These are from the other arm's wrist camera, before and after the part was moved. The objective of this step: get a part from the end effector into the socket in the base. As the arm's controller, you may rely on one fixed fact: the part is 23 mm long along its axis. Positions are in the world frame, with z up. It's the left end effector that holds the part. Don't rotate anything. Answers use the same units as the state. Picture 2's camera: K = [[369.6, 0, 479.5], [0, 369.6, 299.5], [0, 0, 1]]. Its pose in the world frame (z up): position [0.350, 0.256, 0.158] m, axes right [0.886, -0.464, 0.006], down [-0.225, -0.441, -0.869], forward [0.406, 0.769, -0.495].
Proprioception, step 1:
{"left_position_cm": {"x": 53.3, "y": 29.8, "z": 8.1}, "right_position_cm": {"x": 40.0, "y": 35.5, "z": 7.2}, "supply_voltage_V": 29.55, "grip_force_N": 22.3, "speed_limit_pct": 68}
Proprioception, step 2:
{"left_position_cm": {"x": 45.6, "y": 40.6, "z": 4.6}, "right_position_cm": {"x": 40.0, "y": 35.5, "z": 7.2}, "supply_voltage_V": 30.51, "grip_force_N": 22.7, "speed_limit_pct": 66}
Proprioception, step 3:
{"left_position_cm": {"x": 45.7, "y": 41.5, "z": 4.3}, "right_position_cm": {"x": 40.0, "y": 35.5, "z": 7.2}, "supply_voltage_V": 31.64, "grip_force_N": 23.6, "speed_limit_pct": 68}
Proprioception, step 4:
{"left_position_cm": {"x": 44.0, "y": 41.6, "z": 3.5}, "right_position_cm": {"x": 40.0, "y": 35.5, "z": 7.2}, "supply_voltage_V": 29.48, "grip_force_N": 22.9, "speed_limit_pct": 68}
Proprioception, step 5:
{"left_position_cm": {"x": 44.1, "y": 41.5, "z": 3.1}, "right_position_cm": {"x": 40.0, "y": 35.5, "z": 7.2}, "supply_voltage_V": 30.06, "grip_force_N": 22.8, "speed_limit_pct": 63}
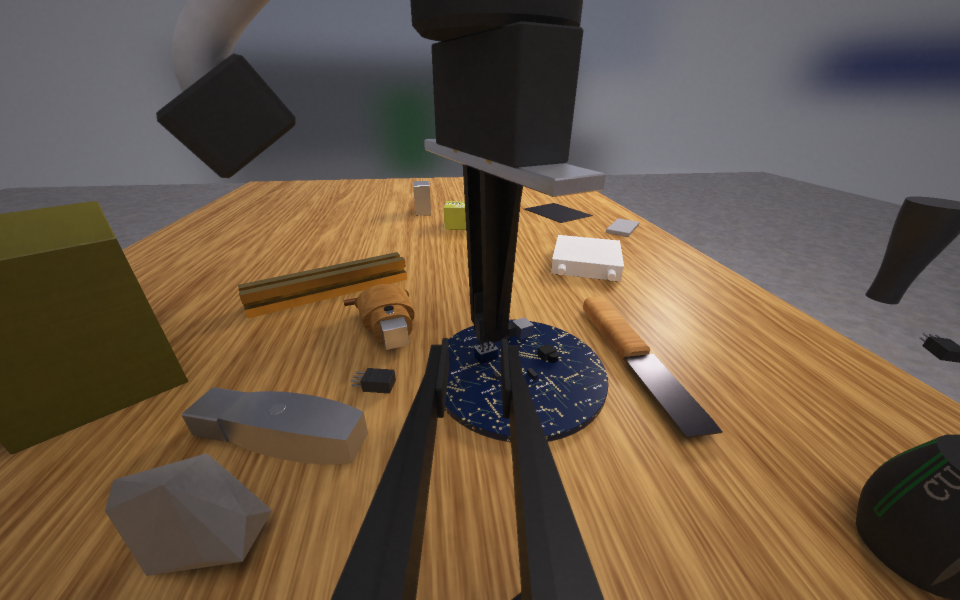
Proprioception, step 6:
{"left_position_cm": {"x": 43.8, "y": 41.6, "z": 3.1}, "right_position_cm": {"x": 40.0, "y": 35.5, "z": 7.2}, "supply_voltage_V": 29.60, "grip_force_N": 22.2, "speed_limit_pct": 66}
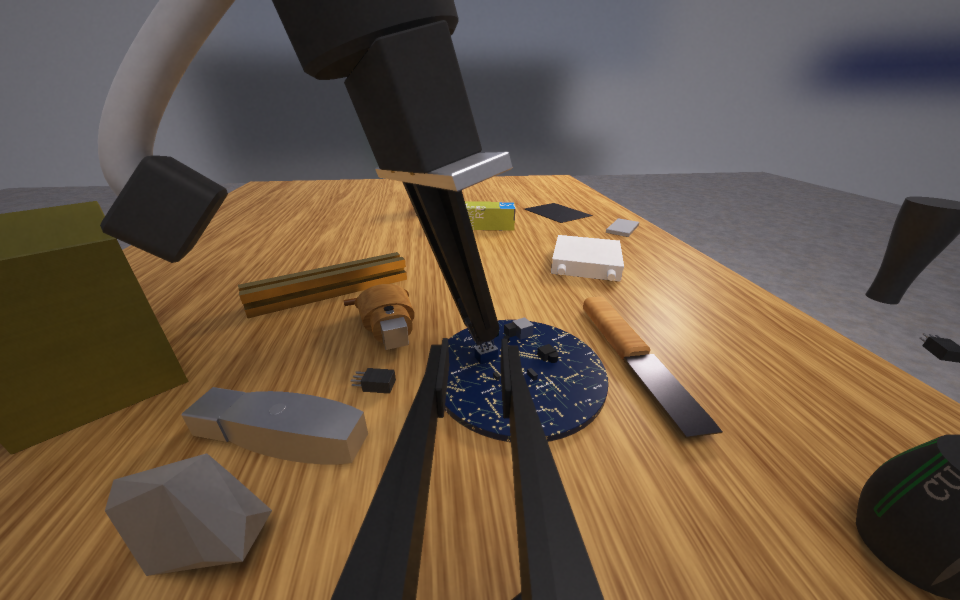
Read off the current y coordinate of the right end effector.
35.5
